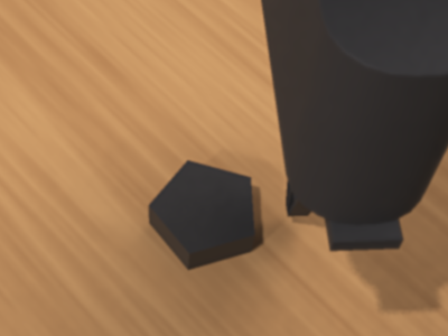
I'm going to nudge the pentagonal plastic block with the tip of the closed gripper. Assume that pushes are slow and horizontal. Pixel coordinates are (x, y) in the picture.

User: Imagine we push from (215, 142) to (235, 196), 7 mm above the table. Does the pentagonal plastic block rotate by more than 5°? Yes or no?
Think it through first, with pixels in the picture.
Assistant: In the picture, it goes mostly down.
The center of mass is at (205, 214).
The push's line passes right of the center of mass.
Pushing down, right of the center of mass, turns it clockwise.
Answer: Yes
